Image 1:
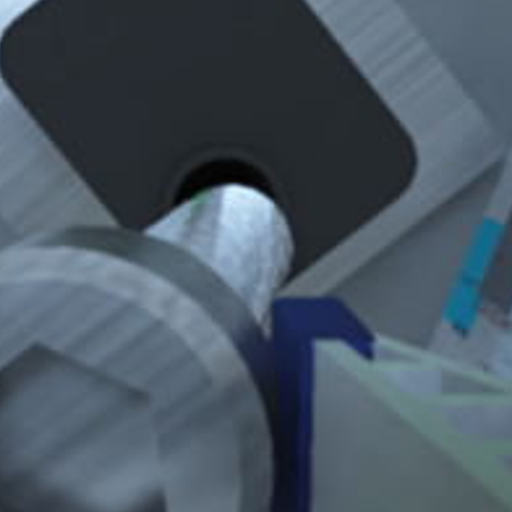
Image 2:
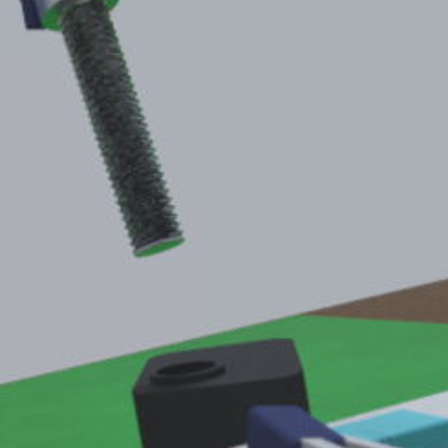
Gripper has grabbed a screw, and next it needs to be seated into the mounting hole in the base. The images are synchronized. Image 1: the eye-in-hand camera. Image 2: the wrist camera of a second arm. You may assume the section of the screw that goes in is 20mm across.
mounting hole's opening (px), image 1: (225, 210)
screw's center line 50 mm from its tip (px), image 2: (118, 122)
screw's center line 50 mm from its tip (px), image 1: (185, 301)
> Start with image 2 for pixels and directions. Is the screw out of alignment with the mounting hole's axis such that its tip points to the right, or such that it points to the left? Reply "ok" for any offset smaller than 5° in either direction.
right
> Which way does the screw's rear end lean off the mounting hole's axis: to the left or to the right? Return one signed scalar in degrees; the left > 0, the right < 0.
8
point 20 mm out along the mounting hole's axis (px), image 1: (238, 228)
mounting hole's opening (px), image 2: (185, 368)
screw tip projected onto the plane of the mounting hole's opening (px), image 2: (180, 366)
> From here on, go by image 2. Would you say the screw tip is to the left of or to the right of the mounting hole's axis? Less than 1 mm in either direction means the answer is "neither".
left
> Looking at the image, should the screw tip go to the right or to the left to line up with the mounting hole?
right
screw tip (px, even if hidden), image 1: (232, 243)
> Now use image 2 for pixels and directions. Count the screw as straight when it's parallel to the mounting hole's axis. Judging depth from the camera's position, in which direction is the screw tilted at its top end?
Away from the camera's position
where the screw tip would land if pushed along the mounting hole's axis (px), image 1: (204, 201)
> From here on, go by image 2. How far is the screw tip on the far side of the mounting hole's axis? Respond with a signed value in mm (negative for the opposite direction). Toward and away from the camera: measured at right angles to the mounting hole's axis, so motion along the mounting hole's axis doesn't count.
4.4
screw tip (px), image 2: (159, 249)
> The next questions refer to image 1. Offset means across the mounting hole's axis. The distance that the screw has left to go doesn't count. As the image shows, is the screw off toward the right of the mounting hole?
No
